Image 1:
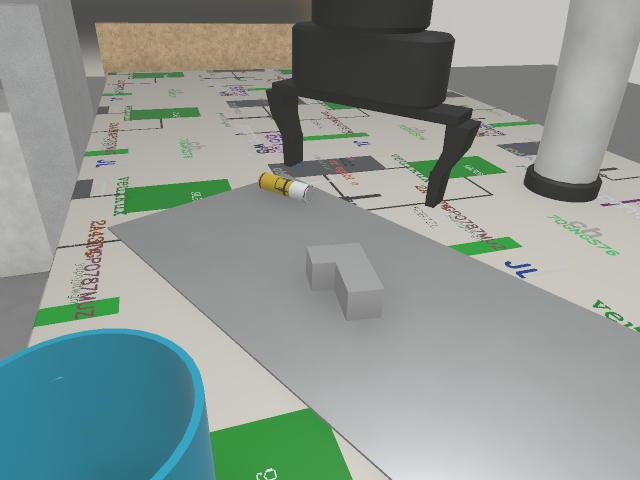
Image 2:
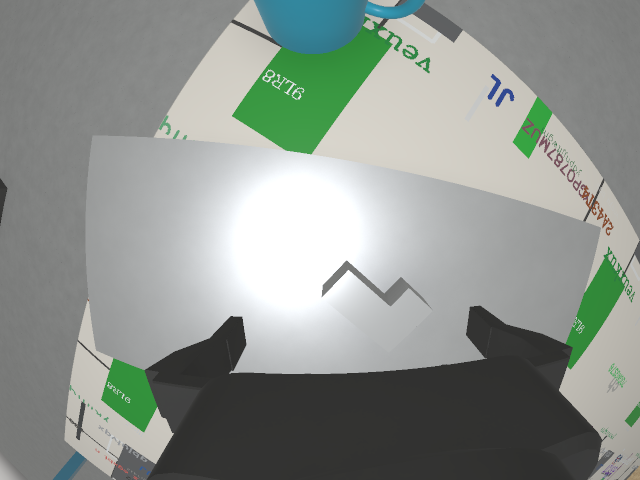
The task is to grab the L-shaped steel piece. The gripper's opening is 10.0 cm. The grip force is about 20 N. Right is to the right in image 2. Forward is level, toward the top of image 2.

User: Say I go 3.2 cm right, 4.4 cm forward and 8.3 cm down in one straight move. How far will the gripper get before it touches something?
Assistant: All the way
